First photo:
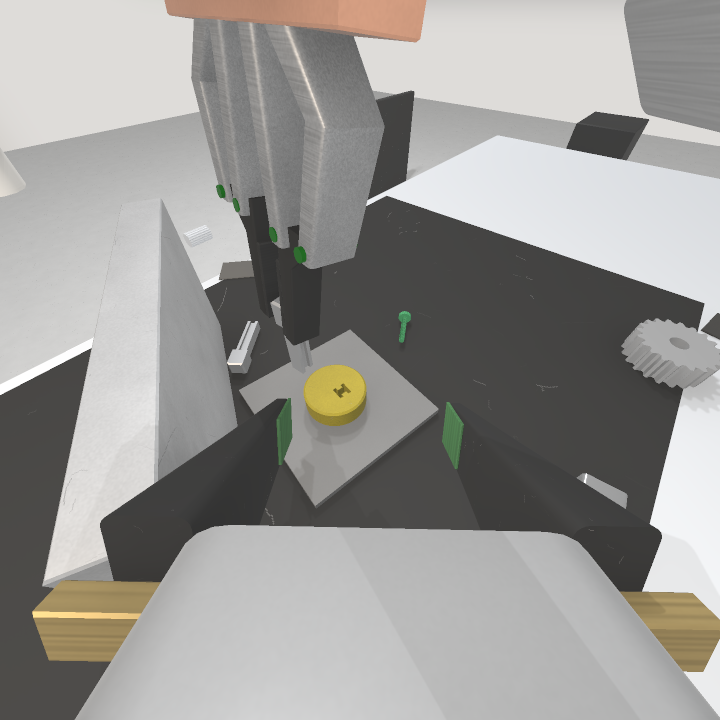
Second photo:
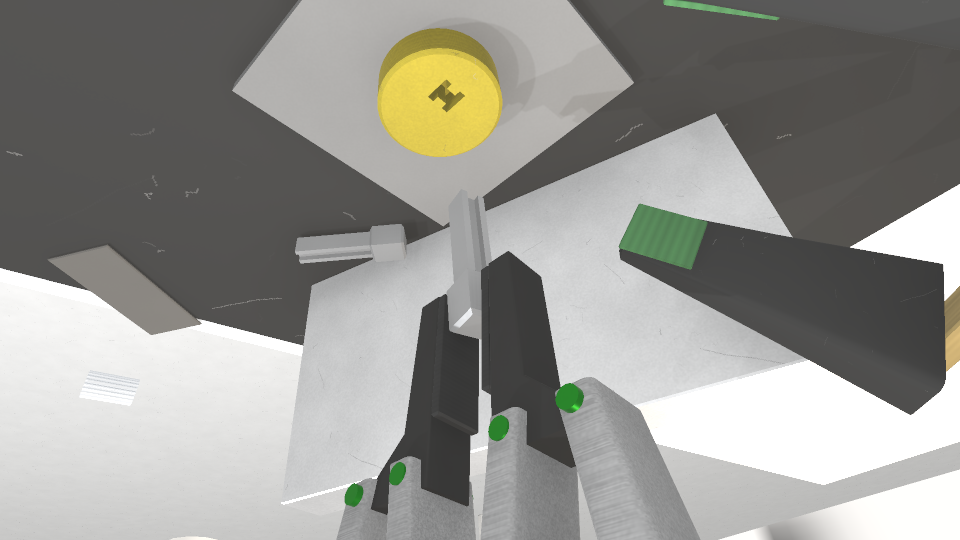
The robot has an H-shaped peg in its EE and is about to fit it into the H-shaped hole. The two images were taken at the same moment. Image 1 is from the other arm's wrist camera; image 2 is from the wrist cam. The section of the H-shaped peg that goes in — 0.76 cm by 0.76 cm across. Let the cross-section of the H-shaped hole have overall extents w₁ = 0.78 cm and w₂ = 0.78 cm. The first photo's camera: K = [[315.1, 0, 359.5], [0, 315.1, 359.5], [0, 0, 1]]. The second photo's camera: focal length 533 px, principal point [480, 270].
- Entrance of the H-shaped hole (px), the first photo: [342, 390]
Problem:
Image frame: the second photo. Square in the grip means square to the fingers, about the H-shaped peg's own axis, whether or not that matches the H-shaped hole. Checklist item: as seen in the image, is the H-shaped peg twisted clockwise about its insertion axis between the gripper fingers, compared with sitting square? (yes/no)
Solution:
No
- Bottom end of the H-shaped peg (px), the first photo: [302, 366]
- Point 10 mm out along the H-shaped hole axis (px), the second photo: [448, 116]
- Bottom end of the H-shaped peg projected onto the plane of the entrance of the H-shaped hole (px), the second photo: [460, 147]
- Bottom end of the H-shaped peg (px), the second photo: [465, 202]
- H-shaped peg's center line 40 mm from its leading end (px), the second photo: [477, 313]
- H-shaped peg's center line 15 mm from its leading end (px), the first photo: [298, 346]
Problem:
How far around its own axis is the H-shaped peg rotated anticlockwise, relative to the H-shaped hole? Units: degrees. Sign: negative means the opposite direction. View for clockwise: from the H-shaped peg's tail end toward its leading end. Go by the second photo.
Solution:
15
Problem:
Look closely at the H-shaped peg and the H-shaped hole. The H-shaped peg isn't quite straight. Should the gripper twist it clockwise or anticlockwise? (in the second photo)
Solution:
clockwise
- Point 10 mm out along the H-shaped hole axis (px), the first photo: [341, 380]
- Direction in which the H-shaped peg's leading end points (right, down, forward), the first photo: [0.01, 0.65, 0.76]
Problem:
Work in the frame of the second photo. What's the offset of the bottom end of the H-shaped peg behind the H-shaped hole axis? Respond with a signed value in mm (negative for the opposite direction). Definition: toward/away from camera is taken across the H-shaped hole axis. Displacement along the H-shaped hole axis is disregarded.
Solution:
19
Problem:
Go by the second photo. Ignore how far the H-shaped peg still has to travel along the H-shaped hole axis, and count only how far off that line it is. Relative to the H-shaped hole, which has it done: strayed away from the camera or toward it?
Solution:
away
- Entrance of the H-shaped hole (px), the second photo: [446, 96]
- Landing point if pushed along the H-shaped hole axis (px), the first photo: [309, 393]
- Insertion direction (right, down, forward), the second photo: [-0.09, -0.77, 0.63]
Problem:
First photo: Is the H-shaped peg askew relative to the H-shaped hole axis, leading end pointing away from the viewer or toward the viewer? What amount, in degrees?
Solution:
0°
